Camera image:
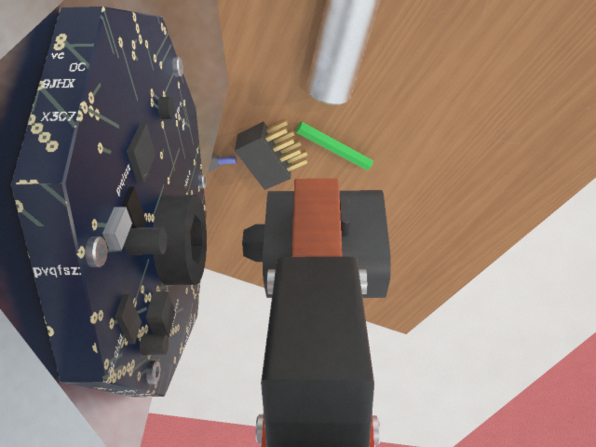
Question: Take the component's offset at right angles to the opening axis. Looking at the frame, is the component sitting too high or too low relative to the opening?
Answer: Too low
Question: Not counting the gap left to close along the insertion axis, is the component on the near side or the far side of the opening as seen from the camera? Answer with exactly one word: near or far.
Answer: far
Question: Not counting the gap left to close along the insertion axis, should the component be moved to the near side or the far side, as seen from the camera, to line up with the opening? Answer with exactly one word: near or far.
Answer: near
